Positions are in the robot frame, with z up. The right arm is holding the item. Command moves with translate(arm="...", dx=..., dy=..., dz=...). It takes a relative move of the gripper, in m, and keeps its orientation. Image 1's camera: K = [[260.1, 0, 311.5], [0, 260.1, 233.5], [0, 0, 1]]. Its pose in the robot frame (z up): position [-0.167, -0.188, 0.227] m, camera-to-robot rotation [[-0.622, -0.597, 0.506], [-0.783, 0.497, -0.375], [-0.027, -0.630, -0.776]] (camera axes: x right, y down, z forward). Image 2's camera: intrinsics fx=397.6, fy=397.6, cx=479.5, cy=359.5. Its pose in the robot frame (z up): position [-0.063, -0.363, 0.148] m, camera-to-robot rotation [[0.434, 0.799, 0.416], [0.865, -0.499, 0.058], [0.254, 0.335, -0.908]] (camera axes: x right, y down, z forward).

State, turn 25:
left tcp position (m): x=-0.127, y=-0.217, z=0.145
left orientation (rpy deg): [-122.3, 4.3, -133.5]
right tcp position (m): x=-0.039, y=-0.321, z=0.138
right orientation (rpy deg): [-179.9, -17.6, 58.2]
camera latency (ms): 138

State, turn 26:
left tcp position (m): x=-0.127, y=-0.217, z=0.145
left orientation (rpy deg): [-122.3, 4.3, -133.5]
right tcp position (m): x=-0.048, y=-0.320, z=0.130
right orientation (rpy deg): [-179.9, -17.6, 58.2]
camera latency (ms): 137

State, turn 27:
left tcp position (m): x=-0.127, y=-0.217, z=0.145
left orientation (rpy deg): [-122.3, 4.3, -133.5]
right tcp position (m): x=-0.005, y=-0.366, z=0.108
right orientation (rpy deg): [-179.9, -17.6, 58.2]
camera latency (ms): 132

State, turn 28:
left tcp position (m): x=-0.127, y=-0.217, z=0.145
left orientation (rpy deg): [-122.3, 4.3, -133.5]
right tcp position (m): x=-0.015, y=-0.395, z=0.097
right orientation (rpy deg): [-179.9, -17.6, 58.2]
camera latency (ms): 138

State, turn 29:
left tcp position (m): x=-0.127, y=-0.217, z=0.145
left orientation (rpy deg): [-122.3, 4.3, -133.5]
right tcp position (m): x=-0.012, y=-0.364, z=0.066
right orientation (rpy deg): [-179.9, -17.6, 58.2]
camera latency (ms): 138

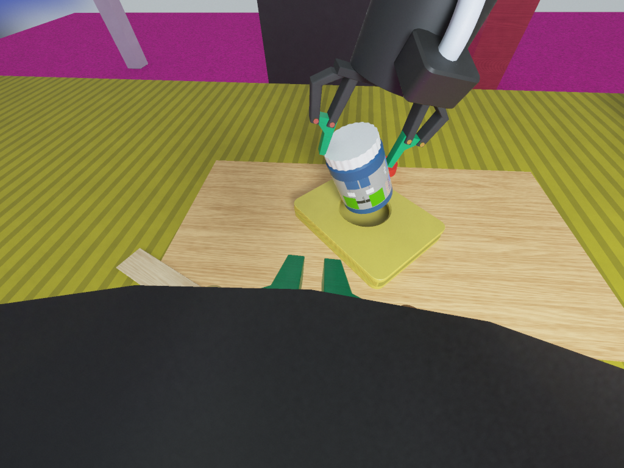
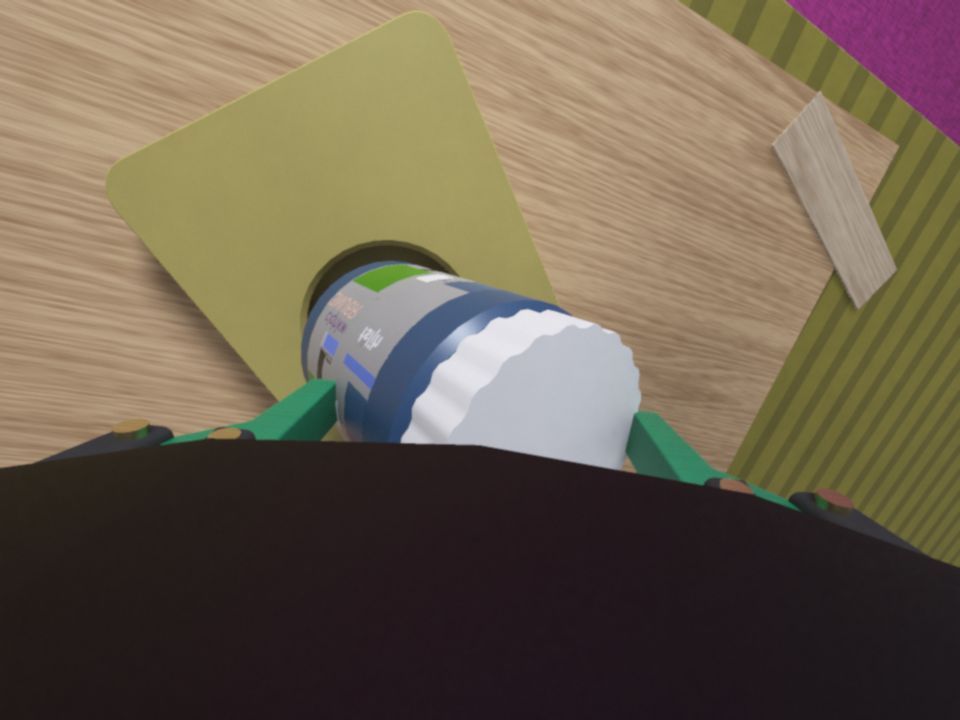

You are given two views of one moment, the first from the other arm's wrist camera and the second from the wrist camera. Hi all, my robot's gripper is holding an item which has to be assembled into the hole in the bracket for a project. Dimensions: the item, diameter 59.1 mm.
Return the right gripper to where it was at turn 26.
translate(arm="right", dx=-0.036, dy=0.044, dz=0.064)
